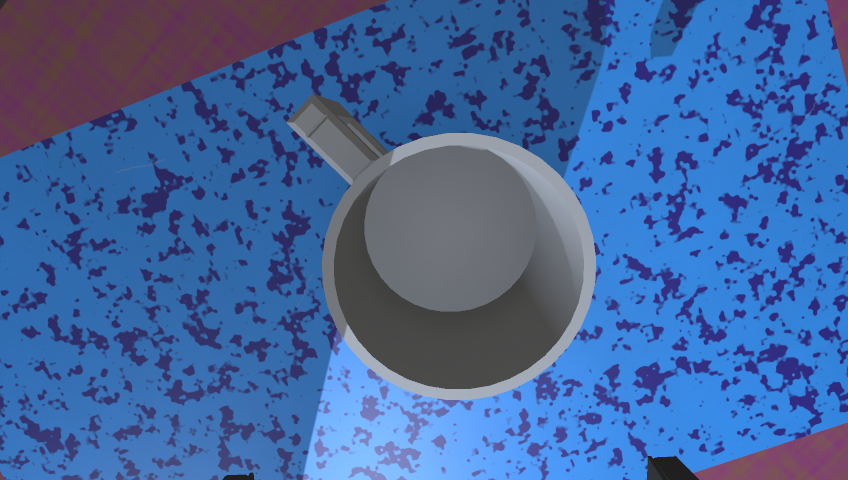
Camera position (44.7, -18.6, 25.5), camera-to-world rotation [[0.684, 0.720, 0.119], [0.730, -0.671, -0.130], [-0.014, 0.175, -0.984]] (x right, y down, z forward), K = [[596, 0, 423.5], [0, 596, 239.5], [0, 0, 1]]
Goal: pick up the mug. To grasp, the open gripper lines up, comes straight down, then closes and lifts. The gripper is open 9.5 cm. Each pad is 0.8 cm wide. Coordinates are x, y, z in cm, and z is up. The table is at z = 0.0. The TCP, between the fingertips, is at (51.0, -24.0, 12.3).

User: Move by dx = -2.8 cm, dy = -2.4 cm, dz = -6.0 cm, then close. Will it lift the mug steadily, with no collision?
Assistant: No.

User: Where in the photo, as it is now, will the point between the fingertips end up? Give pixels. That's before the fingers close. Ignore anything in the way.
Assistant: (337, 368)

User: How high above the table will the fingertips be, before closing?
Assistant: 6.2 cm
